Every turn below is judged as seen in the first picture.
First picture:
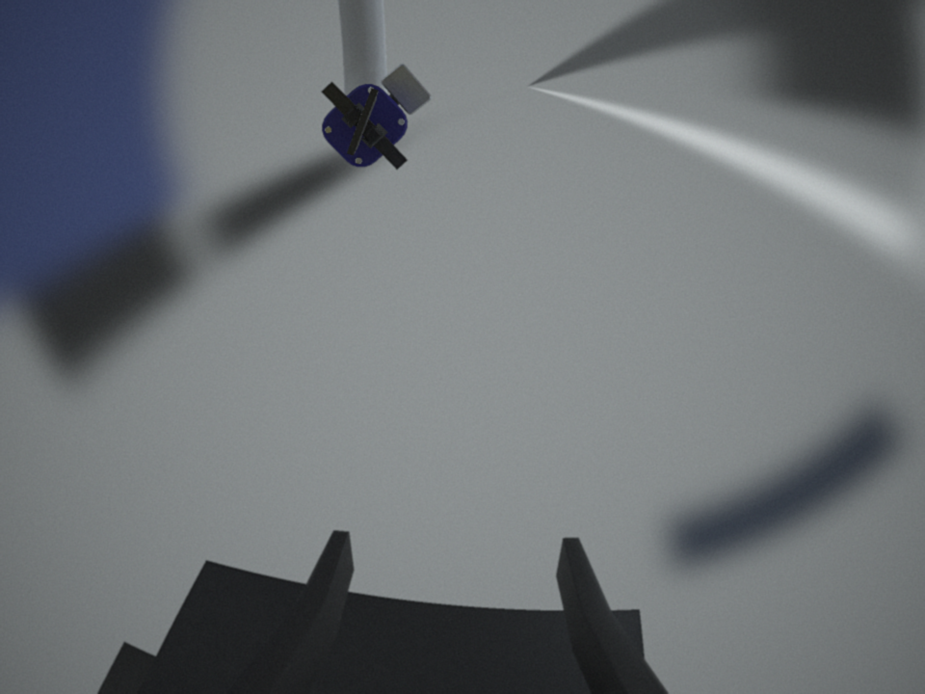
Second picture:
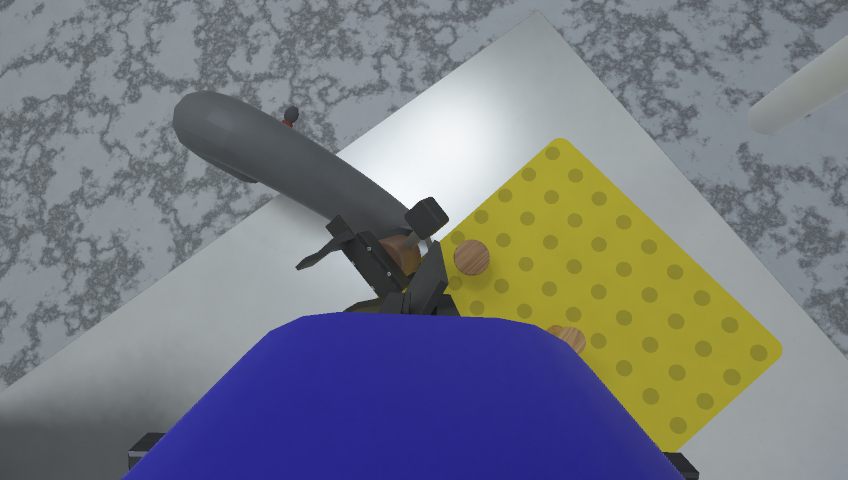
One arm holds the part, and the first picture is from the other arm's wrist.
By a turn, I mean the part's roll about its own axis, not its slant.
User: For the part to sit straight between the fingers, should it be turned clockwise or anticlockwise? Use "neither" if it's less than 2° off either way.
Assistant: clockwise
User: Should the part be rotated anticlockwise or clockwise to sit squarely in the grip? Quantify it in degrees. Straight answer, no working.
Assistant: 27° clockwise
